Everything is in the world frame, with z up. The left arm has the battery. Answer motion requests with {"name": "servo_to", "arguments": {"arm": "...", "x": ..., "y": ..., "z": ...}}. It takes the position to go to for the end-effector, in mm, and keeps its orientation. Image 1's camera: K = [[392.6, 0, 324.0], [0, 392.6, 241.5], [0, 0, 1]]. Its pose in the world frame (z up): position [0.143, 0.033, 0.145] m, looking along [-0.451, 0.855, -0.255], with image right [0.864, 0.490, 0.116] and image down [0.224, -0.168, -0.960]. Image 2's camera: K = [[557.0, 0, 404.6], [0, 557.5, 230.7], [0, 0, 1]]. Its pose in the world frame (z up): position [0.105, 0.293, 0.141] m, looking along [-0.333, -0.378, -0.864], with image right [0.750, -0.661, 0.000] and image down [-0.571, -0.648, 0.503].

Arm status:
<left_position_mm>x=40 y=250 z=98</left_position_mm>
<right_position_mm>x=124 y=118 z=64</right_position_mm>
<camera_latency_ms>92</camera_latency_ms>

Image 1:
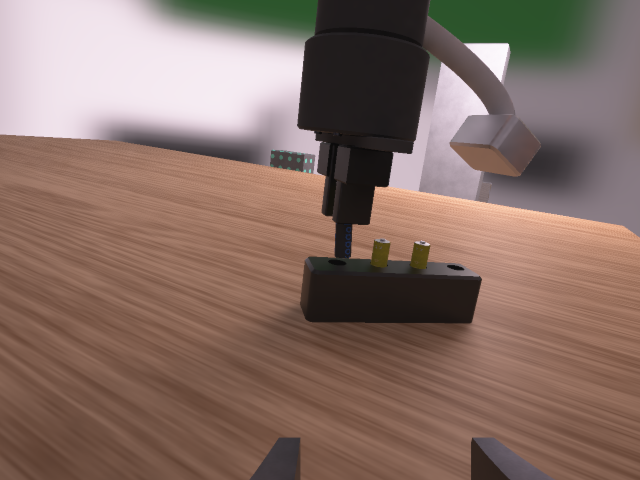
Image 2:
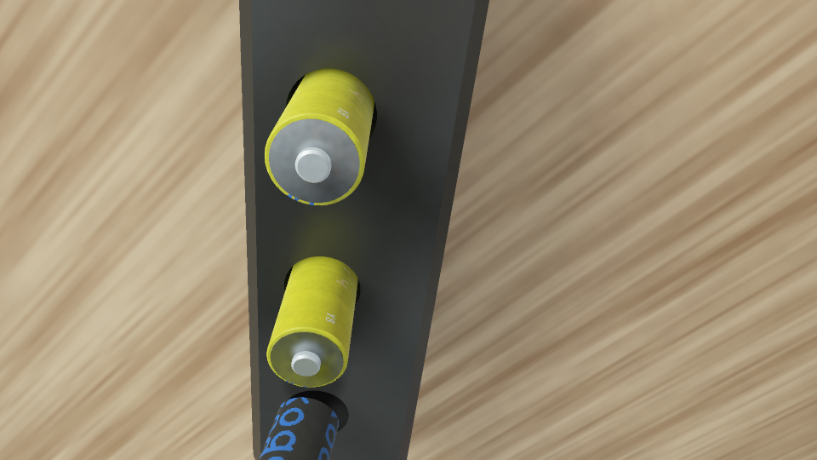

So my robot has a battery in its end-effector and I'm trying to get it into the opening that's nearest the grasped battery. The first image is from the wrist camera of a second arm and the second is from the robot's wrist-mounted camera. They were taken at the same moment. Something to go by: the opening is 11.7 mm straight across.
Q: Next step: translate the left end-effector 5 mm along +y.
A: {"name": "servo_to", "arguments": {"arm": "left", "x": 40, "y": 255, "z": 98}}
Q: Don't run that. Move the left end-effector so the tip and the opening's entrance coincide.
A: {"name": "servo_to", "arguments": {"arm": "left", "x": 38, "y": 247, "z": 94}}
